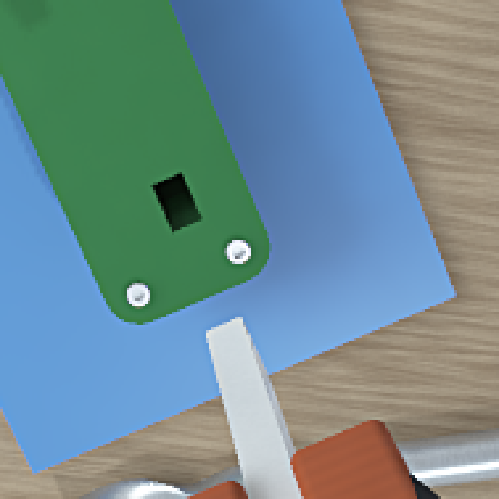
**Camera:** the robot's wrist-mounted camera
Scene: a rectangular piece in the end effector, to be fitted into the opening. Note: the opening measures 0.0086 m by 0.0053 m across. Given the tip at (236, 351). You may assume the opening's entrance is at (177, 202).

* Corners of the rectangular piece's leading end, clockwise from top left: (210, 332), (238, 320), (261, 369), (234, 381)
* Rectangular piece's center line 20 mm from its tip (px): (255, 415)
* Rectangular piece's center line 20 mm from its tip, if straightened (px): (261, 412)

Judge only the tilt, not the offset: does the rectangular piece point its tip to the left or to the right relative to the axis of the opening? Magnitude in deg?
1.6° right

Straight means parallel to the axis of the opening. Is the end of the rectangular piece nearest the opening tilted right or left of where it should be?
right

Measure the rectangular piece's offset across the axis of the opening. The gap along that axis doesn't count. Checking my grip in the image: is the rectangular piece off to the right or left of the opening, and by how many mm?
Right, 0.7 mm

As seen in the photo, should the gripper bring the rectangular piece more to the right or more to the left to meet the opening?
It should bring it more to the left.

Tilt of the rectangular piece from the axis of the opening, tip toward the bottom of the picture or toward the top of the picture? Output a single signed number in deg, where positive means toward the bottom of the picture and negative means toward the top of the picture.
-0.8

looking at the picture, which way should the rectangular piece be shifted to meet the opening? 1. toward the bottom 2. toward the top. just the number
2
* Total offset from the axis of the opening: 2.8 mm
